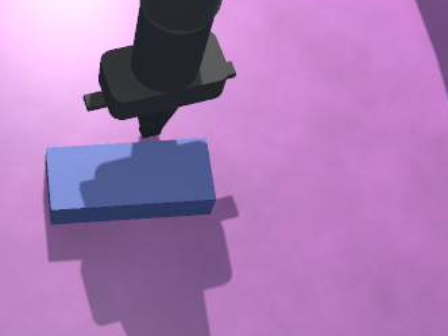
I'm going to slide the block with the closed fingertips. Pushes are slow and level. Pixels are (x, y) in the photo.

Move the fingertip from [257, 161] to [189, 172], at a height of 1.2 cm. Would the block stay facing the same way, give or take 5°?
Yes
